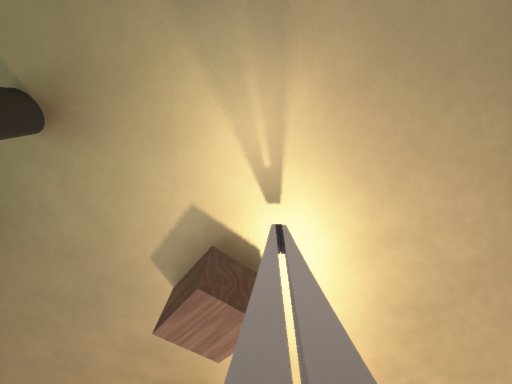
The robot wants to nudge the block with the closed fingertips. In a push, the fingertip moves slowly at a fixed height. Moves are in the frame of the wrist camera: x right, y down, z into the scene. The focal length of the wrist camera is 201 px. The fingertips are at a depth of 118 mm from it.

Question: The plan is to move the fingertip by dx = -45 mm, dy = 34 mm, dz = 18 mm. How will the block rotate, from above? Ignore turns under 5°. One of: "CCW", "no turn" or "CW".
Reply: CCW

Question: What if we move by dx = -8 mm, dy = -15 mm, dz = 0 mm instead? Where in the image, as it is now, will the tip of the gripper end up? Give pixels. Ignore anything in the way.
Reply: (265, 200)

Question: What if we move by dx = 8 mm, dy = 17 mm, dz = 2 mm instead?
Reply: (292, 255)

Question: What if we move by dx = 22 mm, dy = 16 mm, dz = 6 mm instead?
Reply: (313, 251)

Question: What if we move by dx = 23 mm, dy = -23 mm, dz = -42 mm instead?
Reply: (351, 186)

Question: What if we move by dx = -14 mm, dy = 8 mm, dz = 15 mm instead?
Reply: (254, 235)

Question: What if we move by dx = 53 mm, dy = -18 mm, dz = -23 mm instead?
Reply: (397, 197)
